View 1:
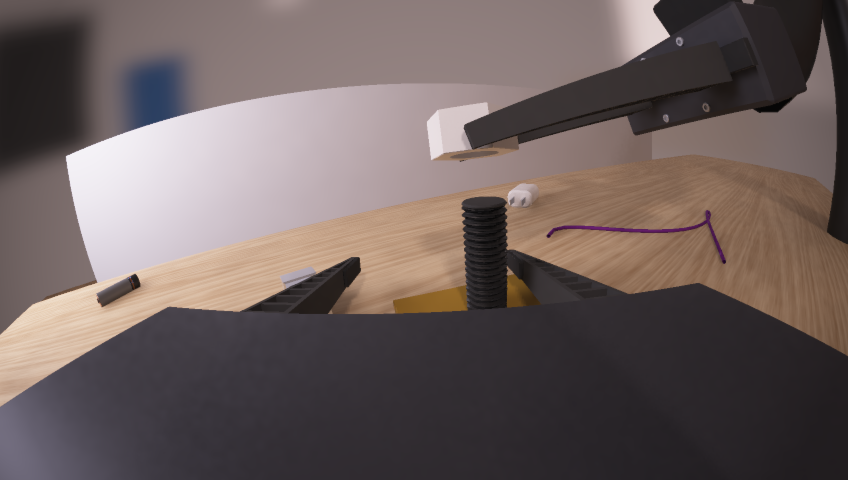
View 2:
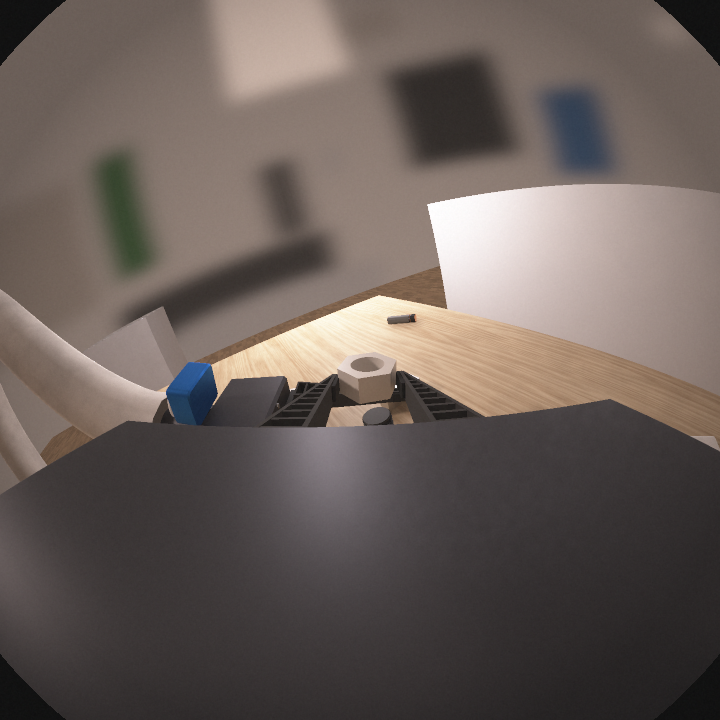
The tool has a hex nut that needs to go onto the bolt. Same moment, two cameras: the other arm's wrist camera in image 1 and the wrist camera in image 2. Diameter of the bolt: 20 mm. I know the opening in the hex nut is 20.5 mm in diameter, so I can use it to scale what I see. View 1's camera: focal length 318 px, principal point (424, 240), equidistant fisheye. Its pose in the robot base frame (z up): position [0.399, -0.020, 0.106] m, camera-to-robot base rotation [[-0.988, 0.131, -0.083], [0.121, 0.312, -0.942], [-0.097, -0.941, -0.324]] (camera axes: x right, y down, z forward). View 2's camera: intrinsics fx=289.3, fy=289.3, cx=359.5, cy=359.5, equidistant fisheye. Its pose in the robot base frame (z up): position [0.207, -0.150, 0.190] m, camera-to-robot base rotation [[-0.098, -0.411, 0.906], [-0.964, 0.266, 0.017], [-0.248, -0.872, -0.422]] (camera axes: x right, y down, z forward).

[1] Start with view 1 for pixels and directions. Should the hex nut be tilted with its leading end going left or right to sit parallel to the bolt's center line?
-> Left

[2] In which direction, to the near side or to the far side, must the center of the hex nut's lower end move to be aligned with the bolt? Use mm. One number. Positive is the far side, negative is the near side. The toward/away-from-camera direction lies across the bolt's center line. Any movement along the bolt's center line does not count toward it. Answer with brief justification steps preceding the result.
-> View 1: leading end at (474, 154), bolt at (483, 200)
View 2: leading end at (368, 388), bolt at (376, 415)
Let g be the gap along the axis, d the offset away from view 1's camera, and s the offset to the right in view 1
s ≈ -2.8 mm
In view 1 it looks 19.1 mm out along the axis: 0.98 g + 0.22 d = 19.1
In view 2 it looks 0.0 mm across the axis (right is positive): 0.96 d - 0.29 s = 0.0
Solving: g = 19.7 mm, d = -0.8 mm
Answer: +0.8

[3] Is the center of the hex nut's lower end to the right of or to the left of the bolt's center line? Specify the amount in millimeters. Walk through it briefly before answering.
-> Leading end at (474, 154), bolt at (483, 200)
Gap along the axis ≈ 19.8 mm
Pushed straight on, it lands at (477, 201)
Its miss has a component of 6.5 px left
Scale that way ≈ 2.35 px/mm
Offset = 6.5 / 2.35 = 2.8 mm
Answer: 2.8 mm left

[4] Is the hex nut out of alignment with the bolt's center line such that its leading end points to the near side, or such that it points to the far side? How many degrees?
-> 11 deg to the near side
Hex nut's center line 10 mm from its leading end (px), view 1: (471, 131)
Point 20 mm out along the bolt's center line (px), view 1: (481, 153)
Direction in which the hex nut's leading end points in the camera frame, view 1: [0.11, 0.98, 0.13]
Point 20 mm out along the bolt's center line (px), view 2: (369, 390)
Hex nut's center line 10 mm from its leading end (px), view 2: (367, 374)
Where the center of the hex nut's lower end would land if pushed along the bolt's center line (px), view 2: (375, 412)
